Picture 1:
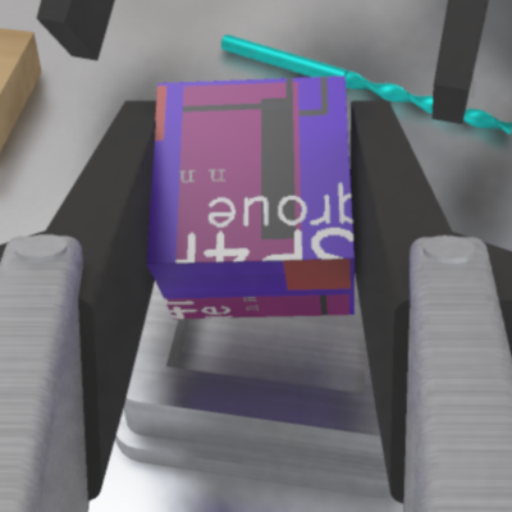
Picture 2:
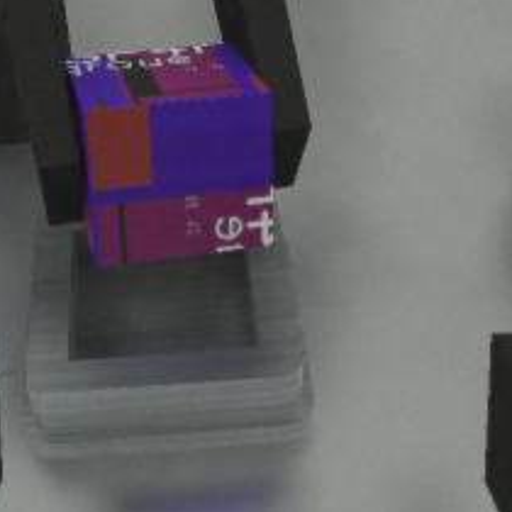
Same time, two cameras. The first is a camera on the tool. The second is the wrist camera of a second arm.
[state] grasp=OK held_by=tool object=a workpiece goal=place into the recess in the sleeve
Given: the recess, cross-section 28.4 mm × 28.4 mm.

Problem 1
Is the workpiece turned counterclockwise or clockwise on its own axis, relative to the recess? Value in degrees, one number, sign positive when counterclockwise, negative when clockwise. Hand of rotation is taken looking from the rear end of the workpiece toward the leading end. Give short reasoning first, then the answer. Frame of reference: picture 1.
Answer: Across its leading end, its midline runs from [177, 233] to [350, 228]
Matched to the recess, that would run from [178, 221] to [349, 240]
So it's rolled about 8° counterclockwise
So: +8
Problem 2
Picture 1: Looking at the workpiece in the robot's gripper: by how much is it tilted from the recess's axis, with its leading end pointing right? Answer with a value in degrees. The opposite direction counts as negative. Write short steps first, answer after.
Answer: Leading end at [263, 231]
20 mm back along its center line: [251, 173]
If it were straight, that would be at [261, 133]
The difference has a component of 9.8 px left
At about 7.66 px/mm, that's 9.8 / 7.66 = 1.3 mm
Its rear end leans asin(1.3 / 20) = 4° that way, so its leading end points right
So: +4
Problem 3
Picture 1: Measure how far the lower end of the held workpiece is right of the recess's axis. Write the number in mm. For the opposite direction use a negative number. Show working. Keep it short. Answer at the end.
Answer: Leading end at [263, 231], recess at [278, 297]
Gap along the axis ≈ 14.2 mm
Pushed straight in, it lands at [264, 291]
Its miss has a component of 13.7 px left
Scale that way ≈ 6.55 px/mm
Offset = 13.7 / 6.55 = 2.1 mm
So: -2.1
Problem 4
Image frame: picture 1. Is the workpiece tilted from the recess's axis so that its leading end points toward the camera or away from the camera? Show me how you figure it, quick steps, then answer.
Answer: If it were straight, the workpiece would be seen about 39° from end-on
It's seen about 22° from end-on
Its rear end leans 39 - 22 = 17° toward the camera, so its leading end points away from the camera
So: Away
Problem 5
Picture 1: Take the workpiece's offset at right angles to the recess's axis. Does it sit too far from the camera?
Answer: Yes.
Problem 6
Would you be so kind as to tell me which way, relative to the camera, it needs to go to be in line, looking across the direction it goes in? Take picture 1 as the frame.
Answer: Toward the camera
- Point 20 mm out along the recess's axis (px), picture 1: [277, 210]
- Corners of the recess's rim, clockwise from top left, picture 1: [205, 214], [378, 235], [363, 393], [166, 366]
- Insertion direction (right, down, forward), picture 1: [0.01, 0.77, 0.63]
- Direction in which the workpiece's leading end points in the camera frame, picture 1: [0.08, 0.54, 0.84]
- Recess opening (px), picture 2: [161, 285]
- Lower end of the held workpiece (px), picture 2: [170, 220]
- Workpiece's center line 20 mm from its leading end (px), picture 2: [163, 90]
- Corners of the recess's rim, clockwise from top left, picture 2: [72, 229], [243, 218], [260, 346], [68, 360]
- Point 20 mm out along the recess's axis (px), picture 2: [152, 188]
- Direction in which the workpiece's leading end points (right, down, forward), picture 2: [0.02, 0.90, 0.43]
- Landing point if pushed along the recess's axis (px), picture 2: [175, 287]
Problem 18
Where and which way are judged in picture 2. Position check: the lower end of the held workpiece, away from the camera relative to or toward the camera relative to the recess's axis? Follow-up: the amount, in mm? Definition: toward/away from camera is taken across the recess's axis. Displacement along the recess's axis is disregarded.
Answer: Toward, 0.8 mm
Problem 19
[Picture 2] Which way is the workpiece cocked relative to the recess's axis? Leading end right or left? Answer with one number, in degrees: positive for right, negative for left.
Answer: -1
